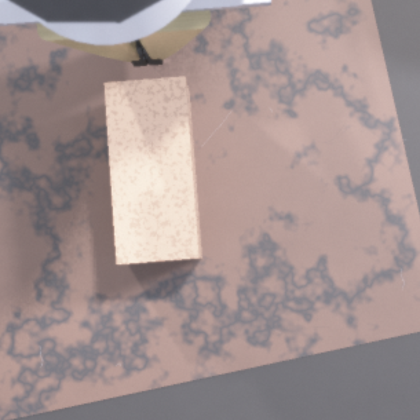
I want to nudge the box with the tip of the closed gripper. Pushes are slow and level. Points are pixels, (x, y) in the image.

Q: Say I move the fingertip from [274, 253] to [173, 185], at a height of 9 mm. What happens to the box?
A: It slides, and turns clockwise by about 10° (seen from above).
